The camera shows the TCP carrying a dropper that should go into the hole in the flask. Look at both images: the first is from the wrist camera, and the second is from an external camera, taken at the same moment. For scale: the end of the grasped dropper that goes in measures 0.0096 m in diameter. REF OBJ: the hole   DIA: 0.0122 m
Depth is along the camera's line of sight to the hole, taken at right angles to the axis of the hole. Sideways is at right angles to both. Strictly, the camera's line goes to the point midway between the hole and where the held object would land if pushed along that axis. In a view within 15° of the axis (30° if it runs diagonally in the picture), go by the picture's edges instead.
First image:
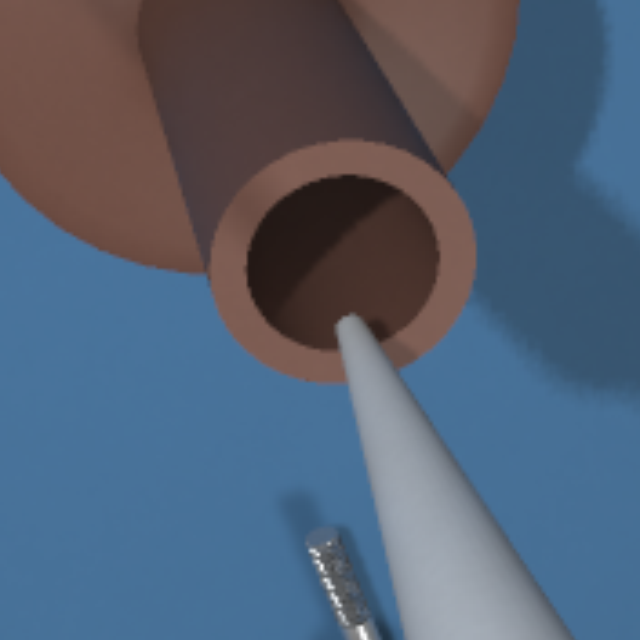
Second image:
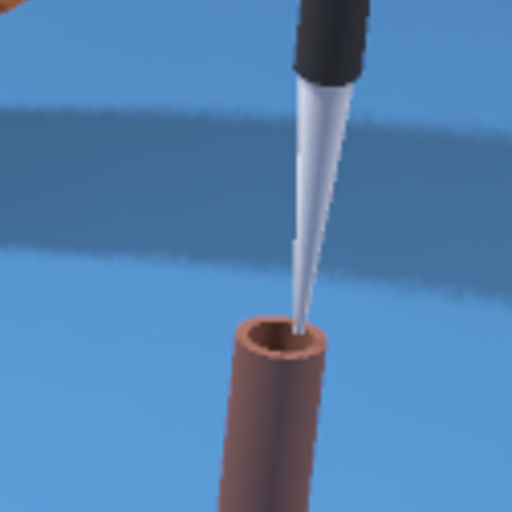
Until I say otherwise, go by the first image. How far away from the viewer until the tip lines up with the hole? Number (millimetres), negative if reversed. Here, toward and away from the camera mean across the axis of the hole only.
-3.3

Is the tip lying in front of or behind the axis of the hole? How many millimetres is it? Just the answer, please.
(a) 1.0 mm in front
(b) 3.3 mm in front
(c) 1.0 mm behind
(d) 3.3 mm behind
d
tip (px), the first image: (351, 328)
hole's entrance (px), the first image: (342, 264)
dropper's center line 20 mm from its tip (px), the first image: (416, 482)
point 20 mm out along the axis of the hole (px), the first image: (406, 407)
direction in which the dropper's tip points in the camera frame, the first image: [0.04, -0.33, 0.94]
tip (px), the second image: (298, 332)
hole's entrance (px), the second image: (281, 336)
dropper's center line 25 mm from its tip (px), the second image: (312, 207)
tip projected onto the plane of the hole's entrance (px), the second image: (297, 342)
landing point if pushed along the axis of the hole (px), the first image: (345, 314)

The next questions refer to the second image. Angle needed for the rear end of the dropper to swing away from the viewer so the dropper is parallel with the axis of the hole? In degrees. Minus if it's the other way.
0

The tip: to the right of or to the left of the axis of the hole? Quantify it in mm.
3.1 mm right
